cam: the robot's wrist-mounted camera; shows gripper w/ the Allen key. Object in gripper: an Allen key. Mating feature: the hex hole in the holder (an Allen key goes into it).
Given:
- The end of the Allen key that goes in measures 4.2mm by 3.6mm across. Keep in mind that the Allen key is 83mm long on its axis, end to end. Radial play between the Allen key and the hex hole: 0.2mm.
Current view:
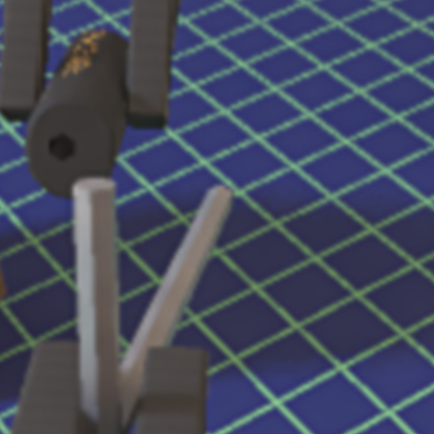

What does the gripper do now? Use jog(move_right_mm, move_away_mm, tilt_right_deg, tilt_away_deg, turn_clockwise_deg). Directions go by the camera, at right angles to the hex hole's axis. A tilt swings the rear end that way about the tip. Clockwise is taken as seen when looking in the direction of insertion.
jog(-25.9, -1.3, 7, -1, 3)

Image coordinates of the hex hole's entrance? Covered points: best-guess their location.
(62, 147)

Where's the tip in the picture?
(220, 197)

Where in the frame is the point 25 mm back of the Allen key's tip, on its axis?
(193, 253)

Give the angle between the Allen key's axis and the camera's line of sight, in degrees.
21

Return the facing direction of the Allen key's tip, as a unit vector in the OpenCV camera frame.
[0.16, -0.30, 0.94]

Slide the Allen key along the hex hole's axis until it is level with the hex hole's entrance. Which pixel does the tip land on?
(221, 193)

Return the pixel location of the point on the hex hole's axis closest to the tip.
(60, 150)

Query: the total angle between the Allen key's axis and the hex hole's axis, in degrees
7
